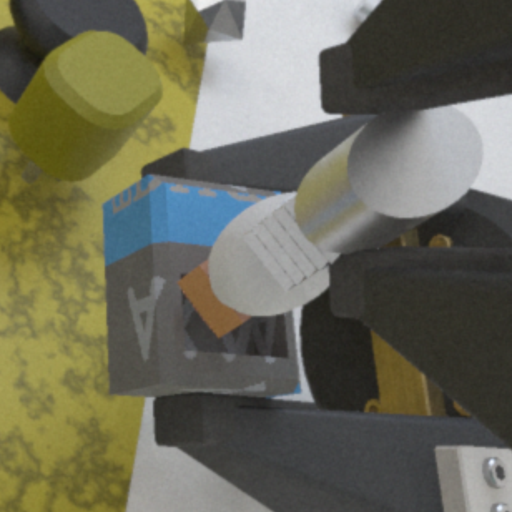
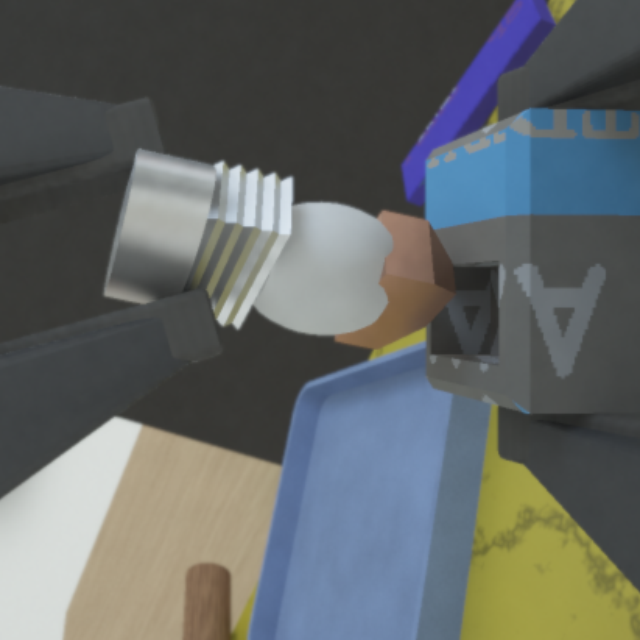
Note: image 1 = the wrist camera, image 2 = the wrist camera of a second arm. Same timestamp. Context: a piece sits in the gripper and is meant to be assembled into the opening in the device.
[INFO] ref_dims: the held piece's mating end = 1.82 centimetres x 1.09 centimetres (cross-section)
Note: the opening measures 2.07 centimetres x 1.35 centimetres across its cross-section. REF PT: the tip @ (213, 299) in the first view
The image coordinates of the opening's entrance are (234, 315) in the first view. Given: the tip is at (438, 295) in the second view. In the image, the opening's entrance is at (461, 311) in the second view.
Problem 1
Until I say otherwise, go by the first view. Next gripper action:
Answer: Tilt the piece's tail end 10.7° toward the bottom of the picture and 4.5° toward the viewer, pivoting on its tip. Roll it 32.9° clockwise, as seen from its tail end. Move the piece 3.8 mm toward the bottom of the picture and 3.8 mm away from the viewer. Then push it straight in.

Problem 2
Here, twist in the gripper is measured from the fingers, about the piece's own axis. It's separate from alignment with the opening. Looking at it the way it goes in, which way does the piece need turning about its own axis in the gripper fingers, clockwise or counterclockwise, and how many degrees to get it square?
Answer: 23.9° clockwise

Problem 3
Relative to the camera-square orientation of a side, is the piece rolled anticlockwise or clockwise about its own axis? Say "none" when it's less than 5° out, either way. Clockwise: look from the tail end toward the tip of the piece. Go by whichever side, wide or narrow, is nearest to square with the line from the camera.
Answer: none

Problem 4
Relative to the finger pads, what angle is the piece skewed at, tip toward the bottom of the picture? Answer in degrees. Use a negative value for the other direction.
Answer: +26.3
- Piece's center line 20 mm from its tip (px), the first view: (284, 249)
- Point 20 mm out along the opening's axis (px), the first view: (311, 293)
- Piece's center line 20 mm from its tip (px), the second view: (308, 267)
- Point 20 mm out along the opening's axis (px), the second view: (322, 312)
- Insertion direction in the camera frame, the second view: [1.00, 0.00, 0.09]
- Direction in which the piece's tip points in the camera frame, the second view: [0.98, 0.20, 0.09]
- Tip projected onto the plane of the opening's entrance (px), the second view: (446, 295)
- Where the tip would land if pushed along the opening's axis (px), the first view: (209, 300)
